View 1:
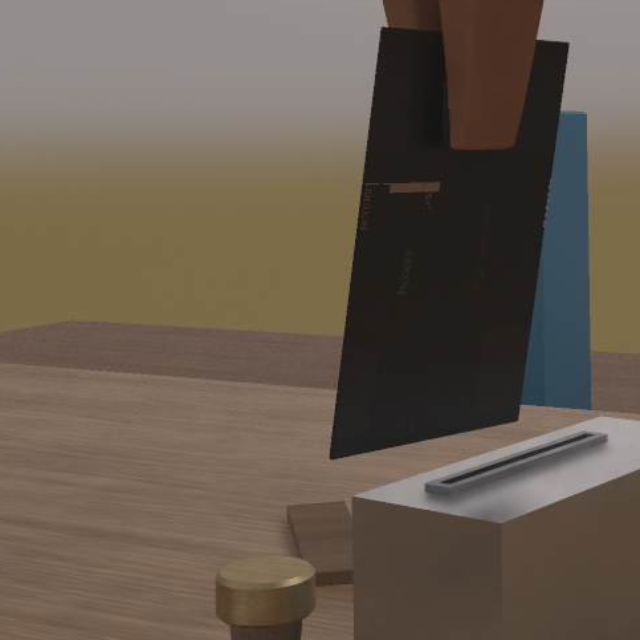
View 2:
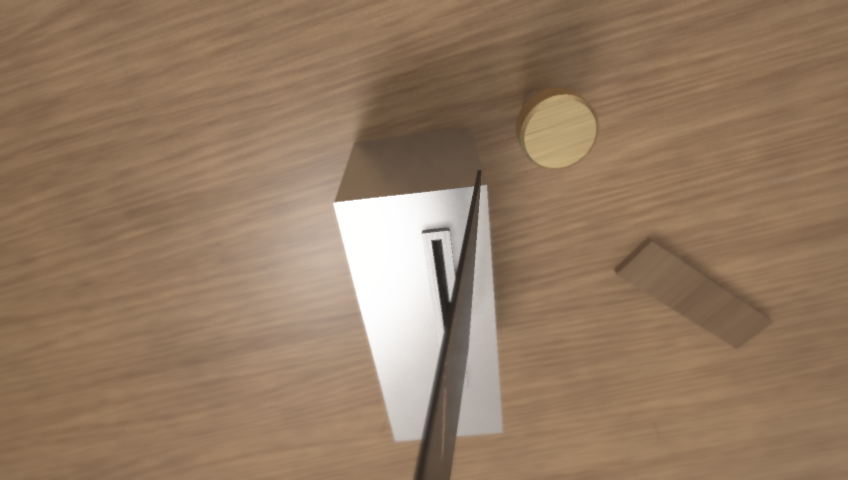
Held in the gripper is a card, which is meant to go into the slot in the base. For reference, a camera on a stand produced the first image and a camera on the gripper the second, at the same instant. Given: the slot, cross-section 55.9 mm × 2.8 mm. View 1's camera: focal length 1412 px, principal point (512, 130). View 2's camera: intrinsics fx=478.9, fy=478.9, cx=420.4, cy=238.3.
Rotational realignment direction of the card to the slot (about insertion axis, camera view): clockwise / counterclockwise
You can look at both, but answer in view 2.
counterclockwise
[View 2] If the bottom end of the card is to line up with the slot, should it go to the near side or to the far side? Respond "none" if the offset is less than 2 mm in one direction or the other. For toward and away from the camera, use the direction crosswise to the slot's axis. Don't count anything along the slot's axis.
far side
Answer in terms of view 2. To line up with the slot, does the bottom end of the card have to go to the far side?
yes
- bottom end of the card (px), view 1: (429, 439)
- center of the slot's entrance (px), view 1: (522, 456)
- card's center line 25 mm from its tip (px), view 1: (444, 324)
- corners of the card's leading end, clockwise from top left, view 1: (334, 457), (511, 421), (513, 422), (337, 459)
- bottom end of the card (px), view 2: (472, 270)
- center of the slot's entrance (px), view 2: (447, 322)
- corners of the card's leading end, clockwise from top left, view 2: (477, 175), (481, 175), (469, 345), (465, 344)
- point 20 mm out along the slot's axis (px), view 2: (451, 376)
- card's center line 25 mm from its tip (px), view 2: (461, 342)
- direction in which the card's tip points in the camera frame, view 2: [0.18, -0.53, 0.83]
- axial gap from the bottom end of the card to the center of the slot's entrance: 7.1 mm
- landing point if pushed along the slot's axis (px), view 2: (470, 254)
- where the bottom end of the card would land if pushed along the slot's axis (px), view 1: (430, 472)
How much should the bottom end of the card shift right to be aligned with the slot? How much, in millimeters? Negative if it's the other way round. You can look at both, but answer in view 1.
20.0
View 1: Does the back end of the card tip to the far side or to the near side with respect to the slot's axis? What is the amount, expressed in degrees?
7 degrees to the near side
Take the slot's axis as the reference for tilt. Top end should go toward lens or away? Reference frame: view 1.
away
